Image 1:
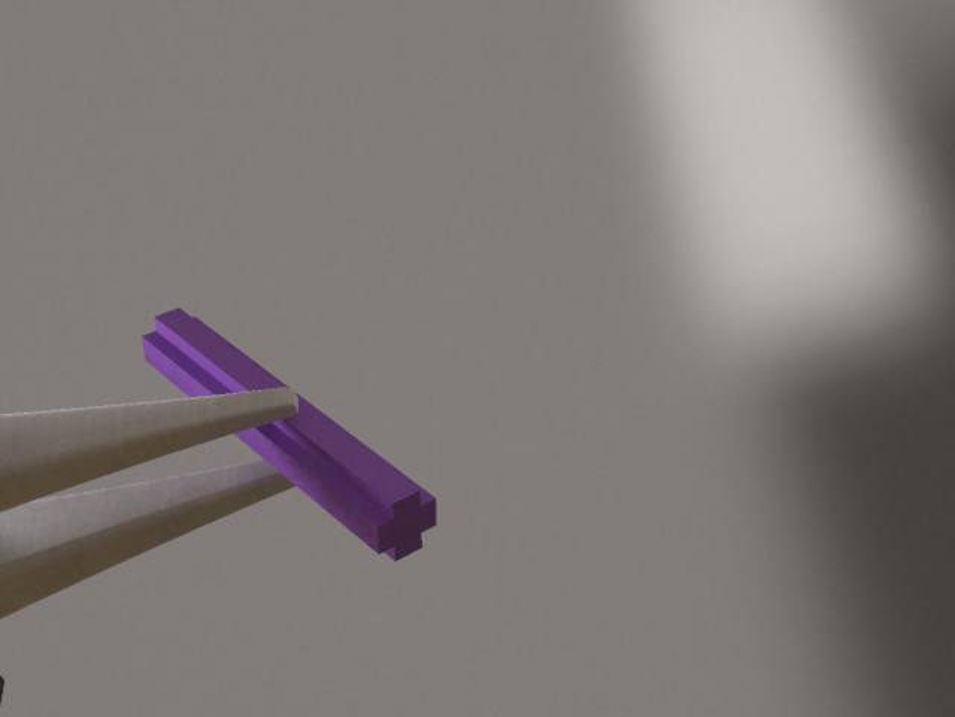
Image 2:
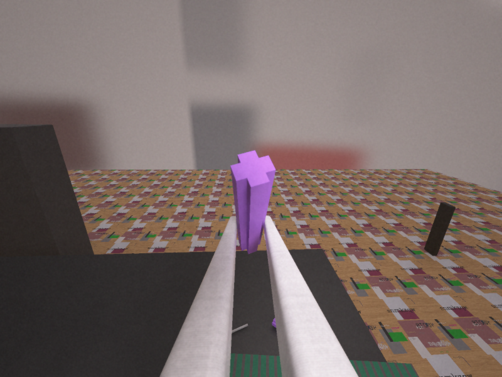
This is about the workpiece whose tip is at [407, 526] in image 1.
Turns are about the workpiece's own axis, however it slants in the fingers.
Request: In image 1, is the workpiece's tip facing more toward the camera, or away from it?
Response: Toward

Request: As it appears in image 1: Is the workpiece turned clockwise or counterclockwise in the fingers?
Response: Clockwise

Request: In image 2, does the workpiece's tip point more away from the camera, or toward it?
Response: Away

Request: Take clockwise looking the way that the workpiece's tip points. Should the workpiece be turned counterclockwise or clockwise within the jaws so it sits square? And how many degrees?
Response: Clockwise, 18.6°
